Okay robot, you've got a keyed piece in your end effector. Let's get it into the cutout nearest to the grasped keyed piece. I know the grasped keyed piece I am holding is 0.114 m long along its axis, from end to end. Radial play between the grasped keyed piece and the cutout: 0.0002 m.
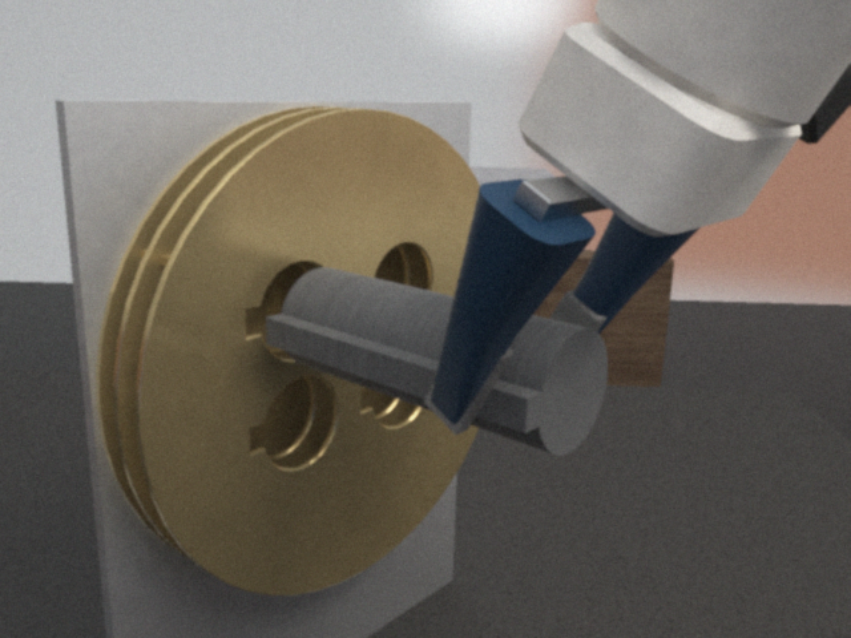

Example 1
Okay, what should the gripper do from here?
It's lined up and straight, so push it straight in.

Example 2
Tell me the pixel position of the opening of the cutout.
[300, 311]

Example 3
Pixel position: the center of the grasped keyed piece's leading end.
[319, 317]

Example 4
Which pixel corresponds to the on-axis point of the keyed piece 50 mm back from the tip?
[415, 345]

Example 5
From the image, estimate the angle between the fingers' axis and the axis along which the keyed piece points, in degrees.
62°

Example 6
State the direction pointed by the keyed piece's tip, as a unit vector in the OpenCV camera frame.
[-0.75, -0.20, 0.63]

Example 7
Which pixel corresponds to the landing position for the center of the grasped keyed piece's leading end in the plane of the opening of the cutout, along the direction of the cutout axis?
[300, 311]

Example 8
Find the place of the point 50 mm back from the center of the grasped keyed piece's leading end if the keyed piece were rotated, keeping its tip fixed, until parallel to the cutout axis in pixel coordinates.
[415, 345]
